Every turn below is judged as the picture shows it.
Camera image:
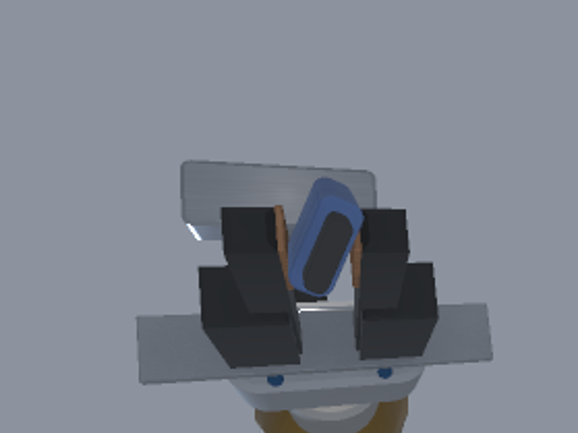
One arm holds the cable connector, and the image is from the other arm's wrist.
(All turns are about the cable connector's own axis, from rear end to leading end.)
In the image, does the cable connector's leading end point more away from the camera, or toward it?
toward

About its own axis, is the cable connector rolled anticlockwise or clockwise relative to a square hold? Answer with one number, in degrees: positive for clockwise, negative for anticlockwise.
+25
